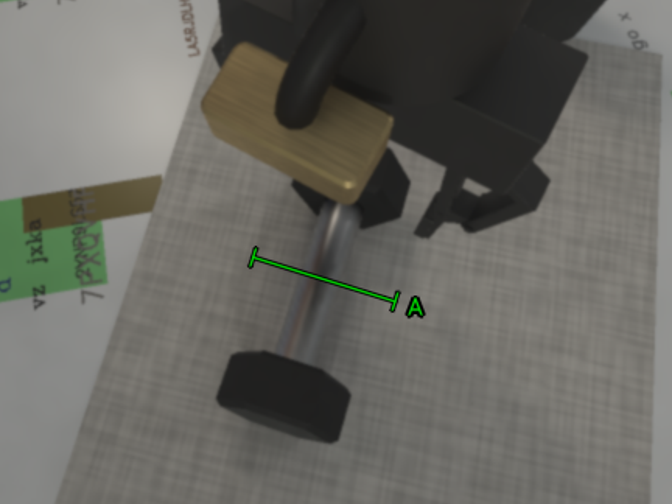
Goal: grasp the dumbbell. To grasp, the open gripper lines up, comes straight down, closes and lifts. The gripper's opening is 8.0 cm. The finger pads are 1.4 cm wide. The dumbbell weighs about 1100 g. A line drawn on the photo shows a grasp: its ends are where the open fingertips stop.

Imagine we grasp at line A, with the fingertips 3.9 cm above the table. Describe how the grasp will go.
It slips out of the fingers as they lift.
